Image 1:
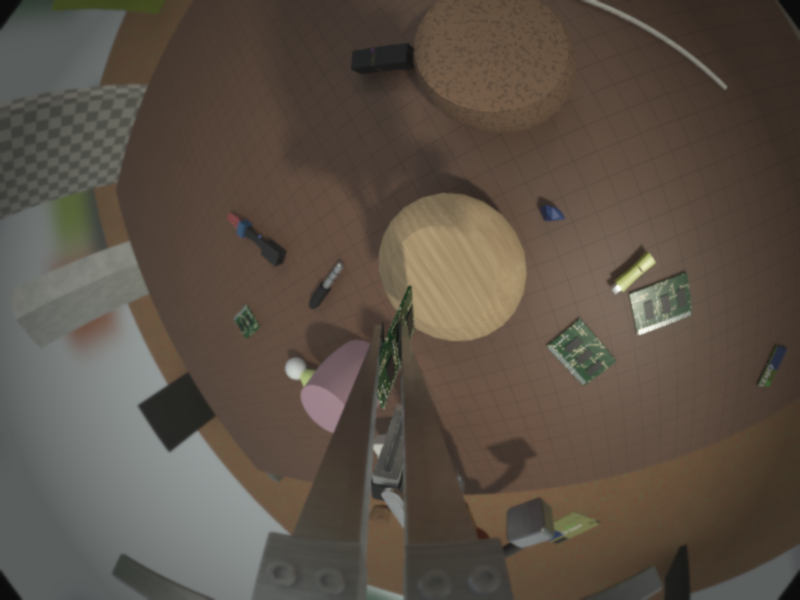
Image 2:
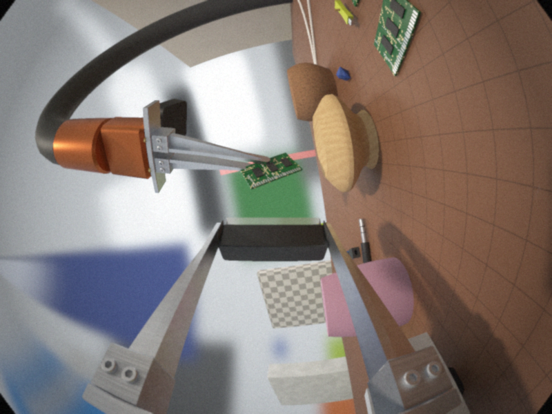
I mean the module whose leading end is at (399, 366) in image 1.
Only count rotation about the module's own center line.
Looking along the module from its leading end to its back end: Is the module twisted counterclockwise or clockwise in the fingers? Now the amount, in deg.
Counterclockwise, 18°
